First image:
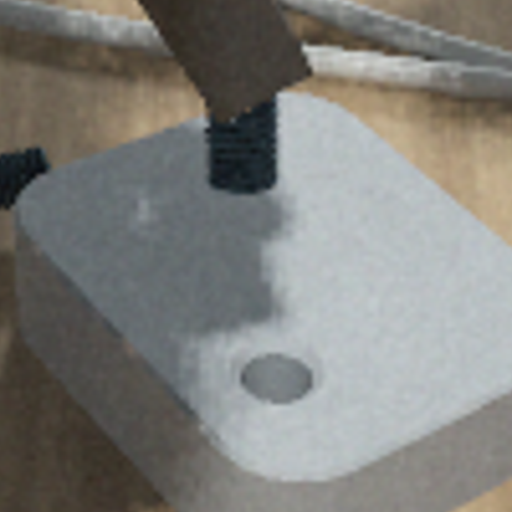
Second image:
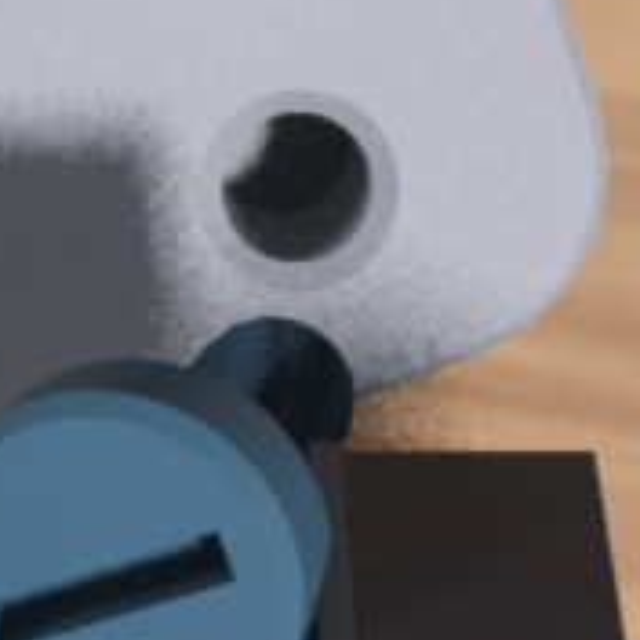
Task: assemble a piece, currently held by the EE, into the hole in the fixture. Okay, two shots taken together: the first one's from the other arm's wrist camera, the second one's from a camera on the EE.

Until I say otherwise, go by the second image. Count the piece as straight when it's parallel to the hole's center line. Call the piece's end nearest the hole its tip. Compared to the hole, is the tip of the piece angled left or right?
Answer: Right.

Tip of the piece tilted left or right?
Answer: Right

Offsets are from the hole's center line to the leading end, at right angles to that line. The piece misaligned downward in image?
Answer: Yes

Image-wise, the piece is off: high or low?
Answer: Low

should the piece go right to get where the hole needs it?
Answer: yes

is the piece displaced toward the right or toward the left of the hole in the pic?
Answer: toward the left

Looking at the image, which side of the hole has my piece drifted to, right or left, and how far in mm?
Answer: Left, 2.6 mm
